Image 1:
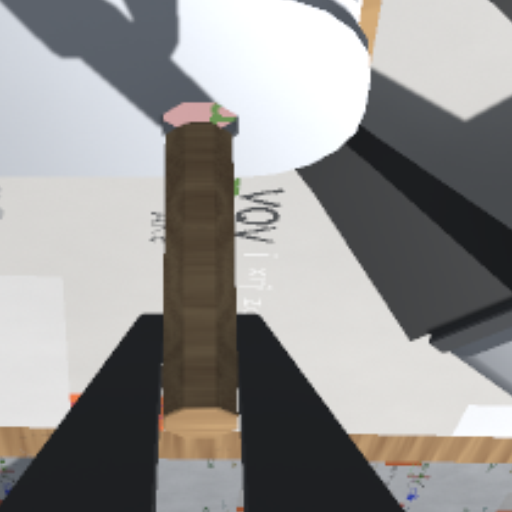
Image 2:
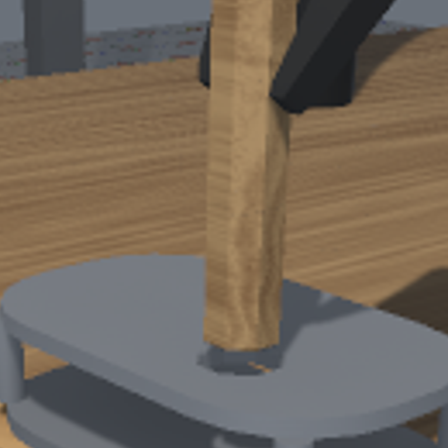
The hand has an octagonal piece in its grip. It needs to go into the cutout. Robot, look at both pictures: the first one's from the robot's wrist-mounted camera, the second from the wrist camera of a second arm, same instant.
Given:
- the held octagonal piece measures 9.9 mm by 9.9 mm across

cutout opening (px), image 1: (199,125)
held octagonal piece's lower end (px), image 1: (199,140)
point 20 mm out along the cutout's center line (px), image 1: (199,241)
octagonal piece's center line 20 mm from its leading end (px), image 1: (199,258)
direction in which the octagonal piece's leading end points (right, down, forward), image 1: [0.00, -0.85, 0.52]
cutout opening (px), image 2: (240,359)
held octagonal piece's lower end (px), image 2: (241,338)
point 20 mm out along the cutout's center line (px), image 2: (245,207)
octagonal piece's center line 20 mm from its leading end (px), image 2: (247,183)
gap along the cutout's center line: 2.8 mm
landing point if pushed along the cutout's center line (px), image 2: (240,358)
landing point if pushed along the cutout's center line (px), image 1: (199,125)
